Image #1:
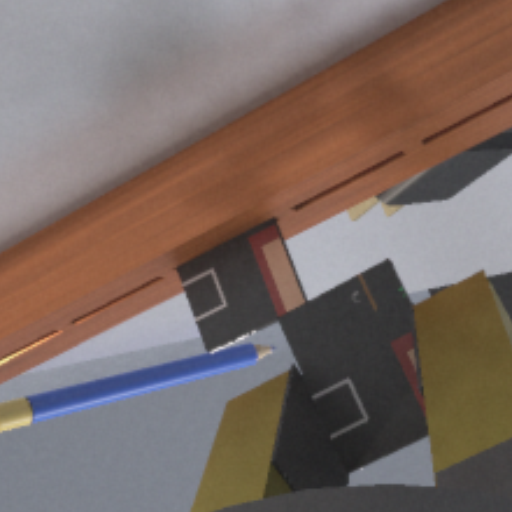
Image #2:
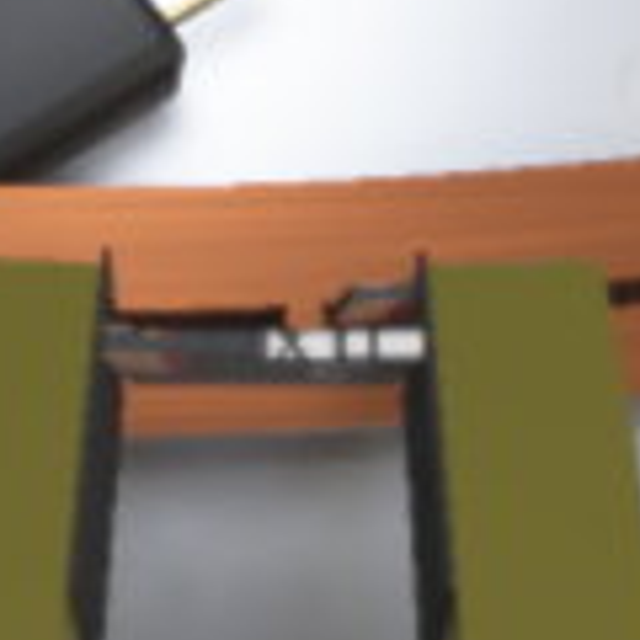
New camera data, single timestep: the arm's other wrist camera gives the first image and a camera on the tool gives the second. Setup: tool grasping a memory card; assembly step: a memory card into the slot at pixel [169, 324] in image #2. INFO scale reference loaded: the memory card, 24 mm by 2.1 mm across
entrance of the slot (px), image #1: [347, 182]
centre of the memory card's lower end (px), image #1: [333, 288]
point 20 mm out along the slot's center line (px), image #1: [385, 274]
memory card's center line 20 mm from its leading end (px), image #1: [378, 386]
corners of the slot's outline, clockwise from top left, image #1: [290, 208], [401, 151], [405, 155], [296, 211]
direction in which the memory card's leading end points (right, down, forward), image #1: [-0.42, -0.89, 0.16]
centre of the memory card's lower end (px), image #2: [263, 377]
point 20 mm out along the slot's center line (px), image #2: [170, 301]
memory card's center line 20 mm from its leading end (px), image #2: [263, 359]
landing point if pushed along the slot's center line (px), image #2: [251, 391]
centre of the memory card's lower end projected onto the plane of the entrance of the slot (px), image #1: [295, 193]
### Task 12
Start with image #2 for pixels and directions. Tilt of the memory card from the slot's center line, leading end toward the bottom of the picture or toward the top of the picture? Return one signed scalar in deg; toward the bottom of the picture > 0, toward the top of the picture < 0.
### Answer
0
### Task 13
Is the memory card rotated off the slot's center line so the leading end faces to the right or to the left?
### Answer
right
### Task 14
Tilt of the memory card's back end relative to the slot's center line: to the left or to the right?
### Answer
left
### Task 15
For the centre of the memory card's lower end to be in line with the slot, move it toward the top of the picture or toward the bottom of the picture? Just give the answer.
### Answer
up
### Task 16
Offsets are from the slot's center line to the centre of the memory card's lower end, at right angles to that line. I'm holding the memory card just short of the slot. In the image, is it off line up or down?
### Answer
down
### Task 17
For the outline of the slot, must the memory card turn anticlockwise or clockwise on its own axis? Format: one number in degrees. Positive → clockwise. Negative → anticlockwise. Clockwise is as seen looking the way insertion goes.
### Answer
-3
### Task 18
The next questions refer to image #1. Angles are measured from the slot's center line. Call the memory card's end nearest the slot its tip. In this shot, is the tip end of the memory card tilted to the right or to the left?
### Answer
It's tilted to the left.
